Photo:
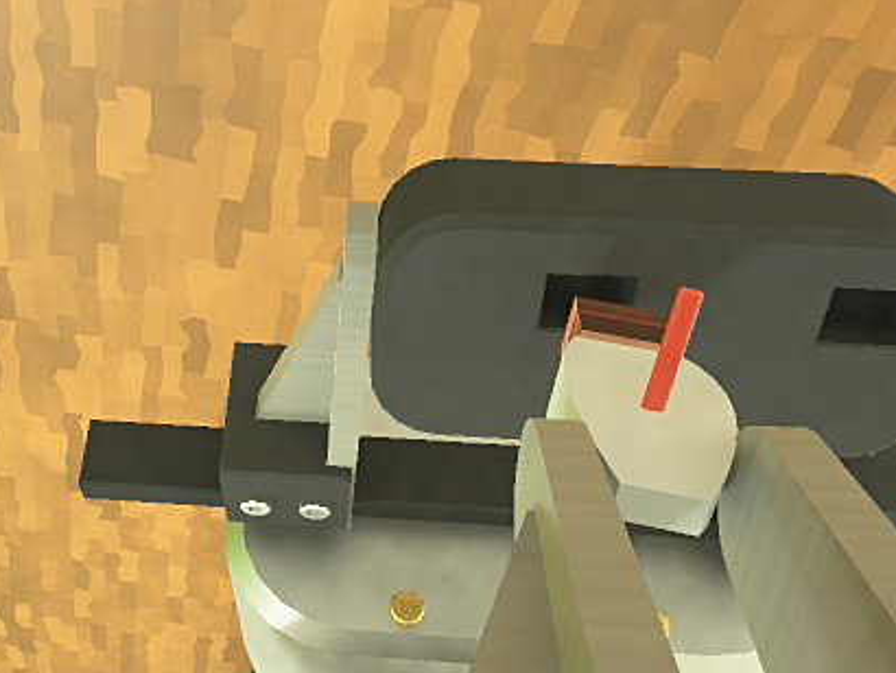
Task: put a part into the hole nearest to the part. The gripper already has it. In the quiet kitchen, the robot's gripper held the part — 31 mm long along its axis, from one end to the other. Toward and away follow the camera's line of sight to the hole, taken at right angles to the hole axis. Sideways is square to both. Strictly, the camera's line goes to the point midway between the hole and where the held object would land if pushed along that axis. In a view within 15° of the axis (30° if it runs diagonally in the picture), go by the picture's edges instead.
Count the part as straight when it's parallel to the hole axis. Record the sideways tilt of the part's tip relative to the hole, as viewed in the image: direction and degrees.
Right, 2.7°
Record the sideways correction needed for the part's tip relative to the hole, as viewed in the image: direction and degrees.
Left, 2.7°
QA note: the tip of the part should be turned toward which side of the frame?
Left
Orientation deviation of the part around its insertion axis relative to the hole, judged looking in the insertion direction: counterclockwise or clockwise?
clockwise
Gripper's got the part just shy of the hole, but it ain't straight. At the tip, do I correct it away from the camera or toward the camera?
Toward
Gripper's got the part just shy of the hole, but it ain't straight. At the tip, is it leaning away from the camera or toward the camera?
Away
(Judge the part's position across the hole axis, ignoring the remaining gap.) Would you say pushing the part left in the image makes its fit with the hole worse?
No
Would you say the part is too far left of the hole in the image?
No
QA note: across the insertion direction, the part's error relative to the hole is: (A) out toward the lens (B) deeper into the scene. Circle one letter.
B
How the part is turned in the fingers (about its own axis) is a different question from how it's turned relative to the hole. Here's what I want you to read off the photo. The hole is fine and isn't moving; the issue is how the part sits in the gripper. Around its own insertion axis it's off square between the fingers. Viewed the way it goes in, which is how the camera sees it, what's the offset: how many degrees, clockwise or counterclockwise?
7.6 degrees clockwise
